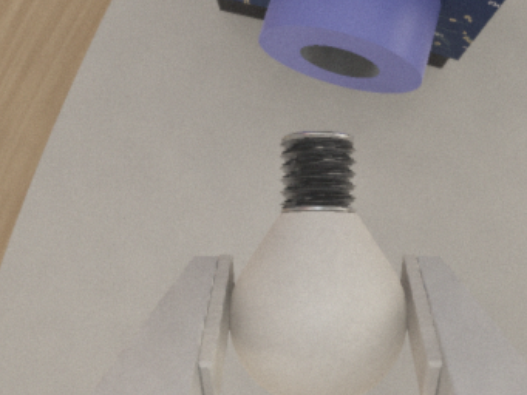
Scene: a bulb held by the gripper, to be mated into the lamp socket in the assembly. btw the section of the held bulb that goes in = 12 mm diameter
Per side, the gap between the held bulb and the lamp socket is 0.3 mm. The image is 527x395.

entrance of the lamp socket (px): (339, 62)
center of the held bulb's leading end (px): (318, 138)
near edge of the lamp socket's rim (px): (343, 49)
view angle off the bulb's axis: 79°
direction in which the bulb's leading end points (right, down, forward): [0.00, -1.00, -0.01]
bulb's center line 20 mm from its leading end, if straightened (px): (283, 262)
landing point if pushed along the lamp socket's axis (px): (337, 69)
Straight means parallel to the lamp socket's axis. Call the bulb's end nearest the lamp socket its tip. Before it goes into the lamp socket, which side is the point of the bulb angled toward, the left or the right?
It's angled toward the left.
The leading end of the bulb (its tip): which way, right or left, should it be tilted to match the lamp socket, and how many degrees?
Right, 15°
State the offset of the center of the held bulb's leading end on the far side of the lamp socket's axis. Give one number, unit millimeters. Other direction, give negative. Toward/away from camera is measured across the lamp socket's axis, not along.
4
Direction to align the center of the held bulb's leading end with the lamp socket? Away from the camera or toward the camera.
toward
